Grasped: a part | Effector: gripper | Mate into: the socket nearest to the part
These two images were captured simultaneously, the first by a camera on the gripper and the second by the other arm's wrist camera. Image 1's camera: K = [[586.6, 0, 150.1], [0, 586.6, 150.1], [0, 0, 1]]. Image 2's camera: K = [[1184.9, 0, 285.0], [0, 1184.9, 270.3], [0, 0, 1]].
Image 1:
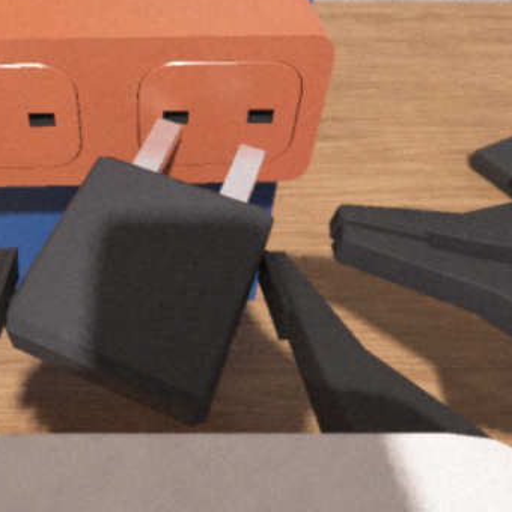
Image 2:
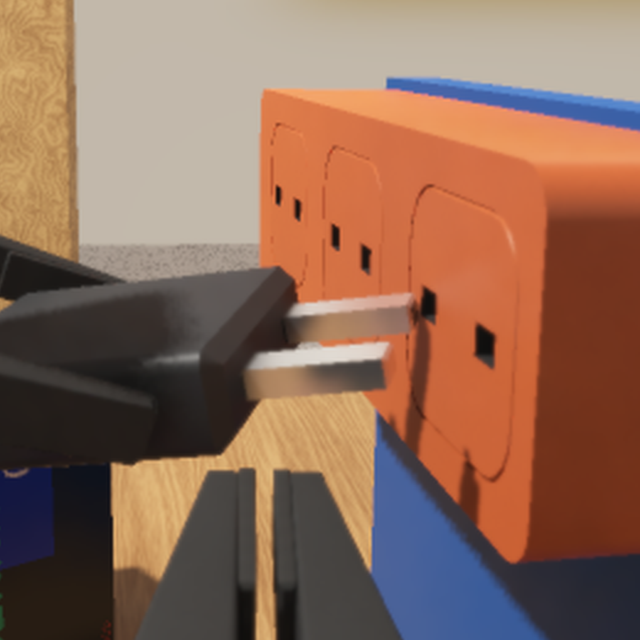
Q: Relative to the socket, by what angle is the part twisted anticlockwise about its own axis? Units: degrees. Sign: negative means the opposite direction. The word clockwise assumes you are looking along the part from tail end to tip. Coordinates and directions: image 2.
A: -2
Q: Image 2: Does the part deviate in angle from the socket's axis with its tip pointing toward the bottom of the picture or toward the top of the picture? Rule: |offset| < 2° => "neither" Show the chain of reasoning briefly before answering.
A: Tip at [404, 336]
30 mm back along its center line: [189, 356]
If it were straight, that would be at [175, 344]
The difference has a component of 13.0 px toward the bottom of the picture
At about 7.59 px/mm, that's 13.0 / 7.59 = 1.7 mm
Its tail end leans asin(1.7 / 30) = 3° that way, so its tip points toward the top of the picture
So: Up
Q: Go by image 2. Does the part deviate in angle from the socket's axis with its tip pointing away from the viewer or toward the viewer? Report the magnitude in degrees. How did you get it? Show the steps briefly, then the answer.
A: If it were straight, the part would be seen about 73° from end-on
It's seen about 100° from end-on
Its tail end leans 100 - 73 = 27° away from the viewer, so its tip points toward the viewer
So: Toward, 27°
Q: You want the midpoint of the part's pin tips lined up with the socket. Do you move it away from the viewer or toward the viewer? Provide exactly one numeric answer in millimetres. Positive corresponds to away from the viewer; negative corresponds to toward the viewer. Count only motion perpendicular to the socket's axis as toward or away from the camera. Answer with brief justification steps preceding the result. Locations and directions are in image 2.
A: Image 2: tip at [404, 336], socket at [454, 324]
Image 1: tip at [210, 138], socket at [218, 117]
Let g be the gap along the axis, d the offset away from image 2's camera, and s the offset downward in image 2
s ≈ 1.4 mm
In image 2 it looks 6.6 mm out along the axis: 0.95 g + 0.33 d = 6.6
In image 1 it looks -2.8 mm across the axis (right is positive): -1.0 d + 0.03 s = -2.8
Solving: g = 6.0 mm, d = 2.8 mm
So: -2.8
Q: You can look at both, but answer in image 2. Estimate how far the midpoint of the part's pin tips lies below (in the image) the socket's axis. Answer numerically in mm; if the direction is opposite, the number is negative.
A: 1.4
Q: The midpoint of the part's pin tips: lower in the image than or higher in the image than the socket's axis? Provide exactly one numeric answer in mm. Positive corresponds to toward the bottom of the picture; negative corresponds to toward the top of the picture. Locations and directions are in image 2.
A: 1.4
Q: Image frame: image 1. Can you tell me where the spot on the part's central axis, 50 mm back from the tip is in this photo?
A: [129, 309]
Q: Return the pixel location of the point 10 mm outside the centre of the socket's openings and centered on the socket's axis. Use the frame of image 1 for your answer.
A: [222, 141]
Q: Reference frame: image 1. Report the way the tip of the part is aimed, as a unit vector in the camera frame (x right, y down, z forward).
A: [0.39, -0.71, 0.59]
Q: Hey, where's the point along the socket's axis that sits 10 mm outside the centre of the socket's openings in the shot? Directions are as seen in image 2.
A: [380, 326]
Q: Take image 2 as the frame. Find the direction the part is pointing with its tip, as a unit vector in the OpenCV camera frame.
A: [0.96, -0.10, -0.26]
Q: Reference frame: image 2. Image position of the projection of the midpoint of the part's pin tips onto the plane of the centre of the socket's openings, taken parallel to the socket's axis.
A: [448, 335]
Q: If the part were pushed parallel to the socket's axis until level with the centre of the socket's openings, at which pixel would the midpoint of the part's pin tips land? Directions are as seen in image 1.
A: [208, 123]
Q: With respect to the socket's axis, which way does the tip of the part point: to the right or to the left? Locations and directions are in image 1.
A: Right
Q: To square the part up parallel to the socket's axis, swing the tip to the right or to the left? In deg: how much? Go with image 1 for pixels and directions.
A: Left, 26°
